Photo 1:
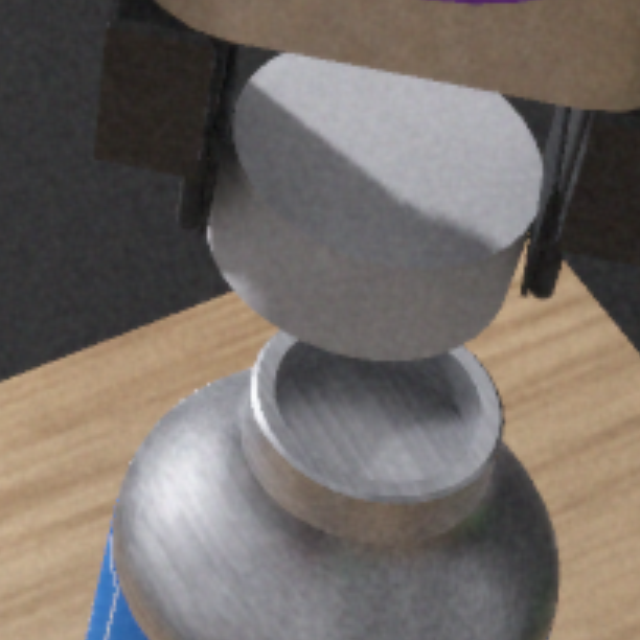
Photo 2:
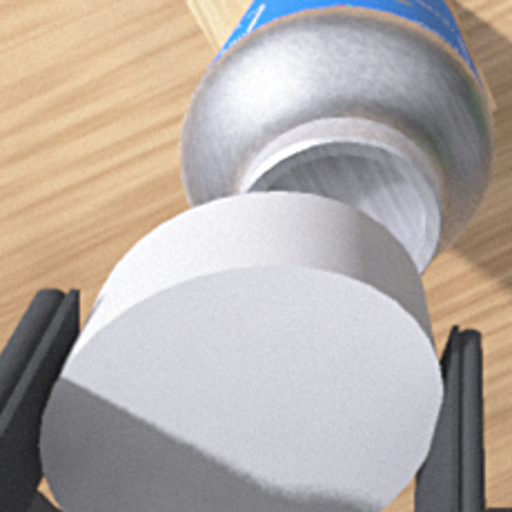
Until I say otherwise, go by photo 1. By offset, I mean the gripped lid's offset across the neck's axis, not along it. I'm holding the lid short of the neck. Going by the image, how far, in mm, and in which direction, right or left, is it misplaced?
8.2 mm, left
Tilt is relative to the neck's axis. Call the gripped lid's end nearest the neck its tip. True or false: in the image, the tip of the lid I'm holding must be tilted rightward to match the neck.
True
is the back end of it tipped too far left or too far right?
right
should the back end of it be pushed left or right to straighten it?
left
